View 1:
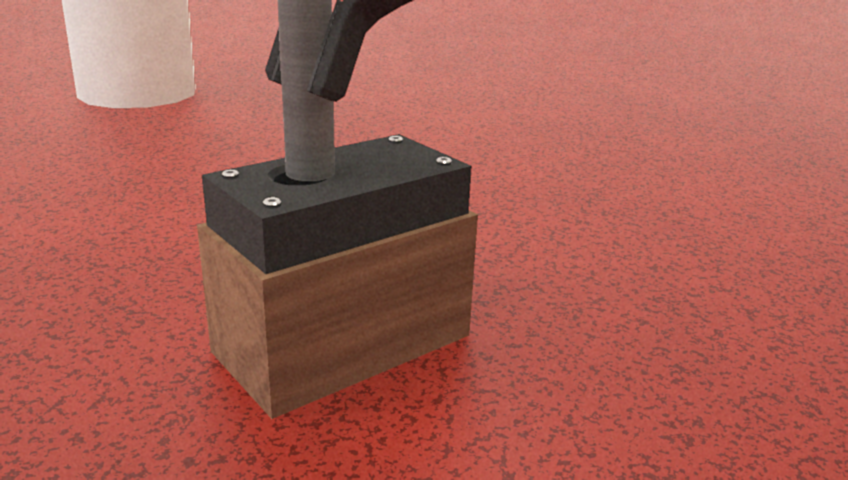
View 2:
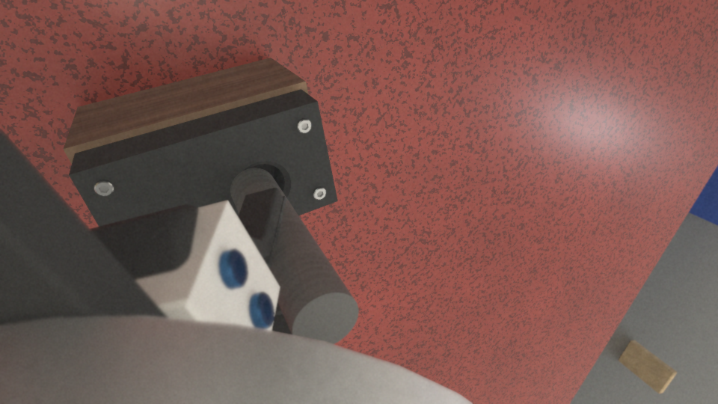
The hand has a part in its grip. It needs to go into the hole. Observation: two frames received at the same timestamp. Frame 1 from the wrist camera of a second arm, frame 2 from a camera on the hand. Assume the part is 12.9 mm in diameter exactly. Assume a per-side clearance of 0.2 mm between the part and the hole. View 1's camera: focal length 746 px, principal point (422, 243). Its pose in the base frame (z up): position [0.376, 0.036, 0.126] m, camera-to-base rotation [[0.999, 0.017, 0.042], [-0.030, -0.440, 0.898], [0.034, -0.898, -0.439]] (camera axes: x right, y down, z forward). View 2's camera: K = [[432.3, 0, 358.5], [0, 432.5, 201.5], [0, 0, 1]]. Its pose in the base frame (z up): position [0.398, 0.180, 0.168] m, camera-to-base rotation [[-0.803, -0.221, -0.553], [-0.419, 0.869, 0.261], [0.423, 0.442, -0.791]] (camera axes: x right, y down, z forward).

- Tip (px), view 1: (310, 172)
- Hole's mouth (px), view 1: (299, 174)
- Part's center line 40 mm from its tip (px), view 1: (305, 15)
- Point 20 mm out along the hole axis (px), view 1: (296, 99)
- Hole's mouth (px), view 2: (263, 187)
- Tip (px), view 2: (253, 188)
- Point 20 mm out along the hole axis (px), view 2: (283, 220)
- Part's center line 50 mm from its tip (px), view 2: (312, 295)
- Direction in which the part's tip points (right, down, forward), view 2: [-0.42, -0.44, 0.79]
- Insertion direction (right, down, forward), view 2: [-0.42, -0.44, 0.79]
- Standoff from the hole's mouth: 0 mm
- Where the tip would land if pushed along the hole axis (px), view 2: (253, 188)
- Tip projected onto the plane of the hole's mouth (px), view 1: (310, 172)
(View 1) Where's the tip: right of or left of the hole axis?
Right
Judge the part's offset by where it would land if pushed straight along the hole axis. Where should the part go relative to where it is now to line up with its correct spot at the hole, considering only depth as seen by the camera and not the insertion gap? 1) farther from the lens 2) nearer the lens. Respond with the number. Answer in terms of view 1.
2
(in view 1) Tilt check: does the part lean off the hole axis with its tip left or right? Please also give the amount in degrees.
0 degrees
